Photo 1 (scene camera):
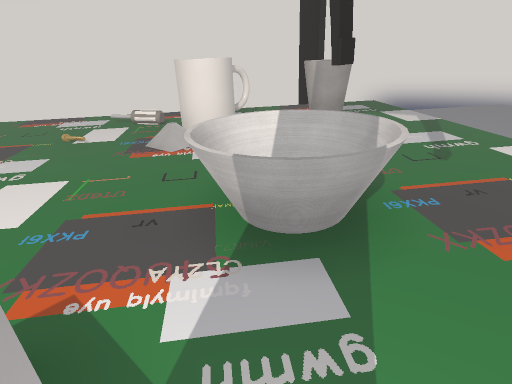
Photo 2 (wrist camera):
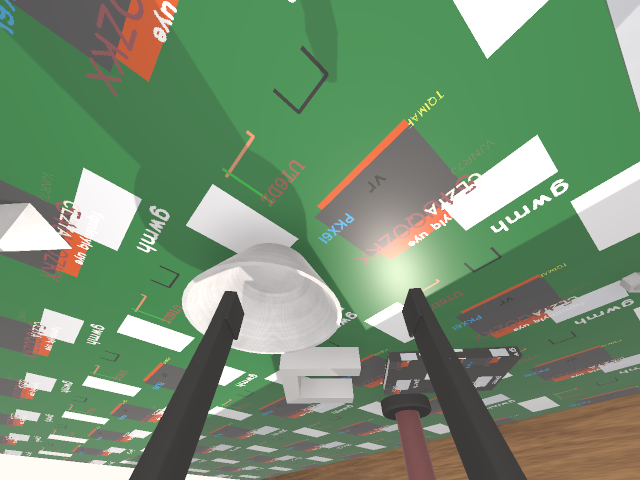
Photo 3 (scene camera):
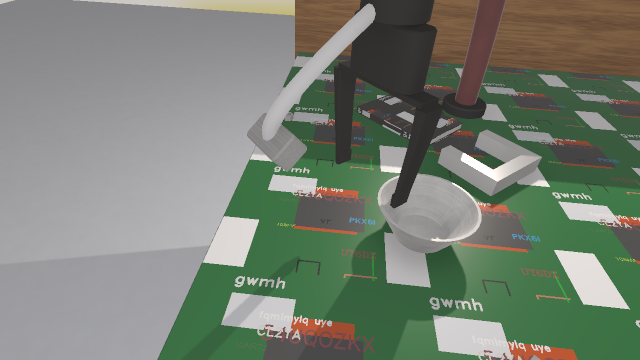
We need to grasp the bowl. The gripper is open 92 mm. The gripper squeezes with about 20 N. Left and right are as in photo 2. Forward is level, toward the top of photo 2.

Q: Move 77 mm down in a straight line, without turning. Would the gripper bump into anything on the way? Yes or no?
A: Yes
